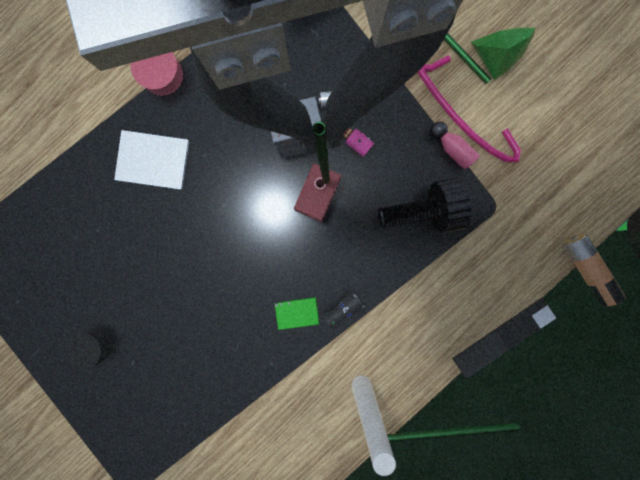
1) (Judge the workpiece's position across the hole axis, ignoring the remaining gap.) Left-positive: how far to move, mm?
5.4 mm
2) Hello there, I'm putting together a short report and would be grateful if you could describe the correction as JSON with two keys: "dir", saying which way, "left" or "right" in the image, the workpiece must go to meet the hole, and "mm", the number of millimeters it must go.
{"dir": "left", "mm": 5.4}
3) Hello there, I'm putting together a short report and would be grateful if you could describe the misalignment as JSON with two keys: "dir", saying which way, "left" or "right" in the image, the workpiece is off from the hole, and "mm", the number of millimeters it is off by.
{"dir": "right", "mm": 5.4}
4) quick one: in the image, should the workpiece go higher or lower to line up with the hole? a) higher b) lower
b
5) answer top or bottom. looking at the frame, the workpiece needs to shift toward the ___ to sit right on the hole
bottom
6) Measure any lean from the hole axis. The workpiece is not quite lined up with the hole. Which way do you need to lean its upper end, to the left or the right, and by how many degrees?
To the right, 3°
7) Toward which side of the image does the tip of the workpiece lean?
Right
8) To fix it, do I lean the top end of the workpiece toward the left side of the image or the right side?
Right side
